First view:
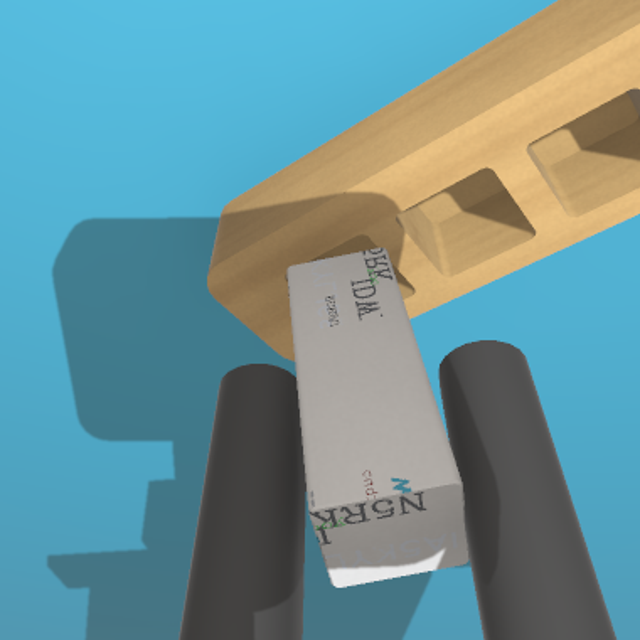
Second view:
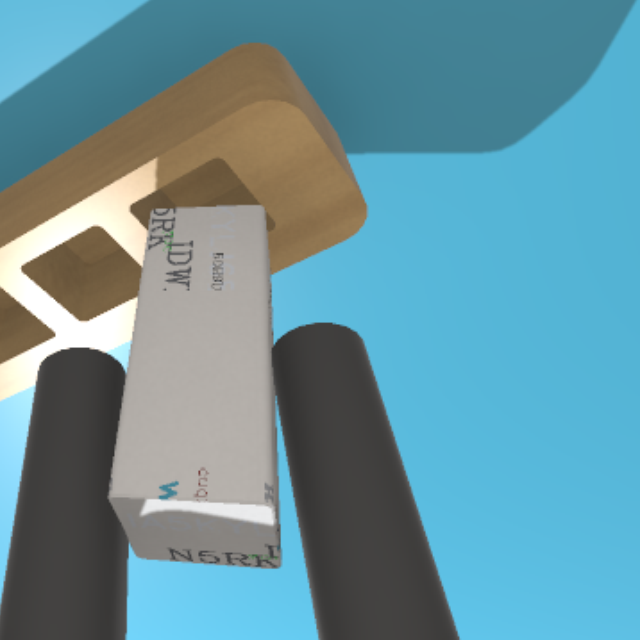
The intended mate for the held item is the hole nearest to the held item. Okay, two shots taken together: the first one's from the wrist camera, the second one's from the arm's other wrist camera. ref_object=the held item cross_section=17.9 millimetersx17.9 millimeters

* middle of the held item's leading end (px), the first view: [343, 294]
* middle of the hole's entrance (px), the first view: [350, 284]
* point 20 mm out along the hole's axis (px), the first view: [354, 372]
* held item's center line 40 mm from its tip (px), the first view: [386, 503]
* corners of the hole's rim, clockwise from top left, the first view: [281, 276], [364, 231], [418, 292], [338, 330]
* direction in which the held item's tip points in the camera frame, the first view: [-0.08, -0.50, 0.86]
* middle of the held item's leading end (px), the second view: [212, 244]
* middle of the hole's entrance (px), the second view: [202, 217]
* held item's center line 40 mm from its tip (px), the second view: [199, 494]
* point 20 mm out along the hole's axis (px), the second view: [211, 308]
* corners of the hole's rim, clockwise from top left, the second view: [125, 207], [220, 154], [279, 227], [187, 271]
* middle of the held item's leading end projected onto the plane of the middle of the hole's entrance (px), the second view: [210, 226]
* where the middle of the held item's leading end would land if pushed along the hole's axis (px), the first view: [343, 276]
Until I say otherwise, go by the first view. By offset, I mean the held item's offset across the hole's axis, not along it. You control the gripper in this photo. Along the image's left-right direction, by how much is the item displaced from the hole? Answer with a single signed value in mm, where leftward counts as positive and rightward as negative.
+1 mm
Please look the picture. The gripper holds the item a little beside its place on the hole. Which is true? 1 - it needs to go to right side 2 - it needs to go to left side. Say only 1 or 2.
1
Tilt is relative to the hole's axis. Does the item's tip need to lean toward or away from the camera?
It needs to lean toward the camera.
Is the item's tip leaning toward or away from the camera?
It's leaning away from the camera.
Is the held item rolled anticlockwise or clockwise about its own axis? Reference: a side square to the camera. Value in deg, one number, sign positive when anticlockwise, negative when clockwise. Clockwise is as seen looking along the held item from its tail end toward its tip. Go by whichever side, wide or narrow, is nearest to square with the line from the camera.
0
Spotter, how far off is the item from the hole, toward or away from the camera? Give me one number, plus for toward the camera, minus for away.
+2 mm
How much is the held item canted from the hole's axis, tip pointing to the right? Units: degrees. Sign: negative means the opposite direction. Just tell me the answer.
-6
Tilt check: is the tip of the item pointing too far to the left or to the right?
left
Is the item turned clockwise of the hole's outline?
Yes.
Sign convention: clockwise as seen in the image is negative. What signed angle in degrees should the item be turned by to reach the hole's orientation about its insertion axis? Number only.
26
